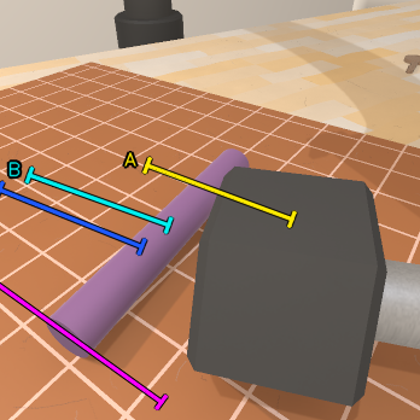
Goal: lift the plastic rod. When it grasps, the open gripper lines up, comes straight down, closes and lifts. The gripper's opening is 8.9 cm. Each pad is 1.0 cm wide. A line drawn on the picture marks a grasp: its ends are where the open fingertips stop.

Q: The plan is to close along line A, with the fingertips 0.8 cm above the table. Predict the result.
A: It's held firmly, and lifts cleanly.
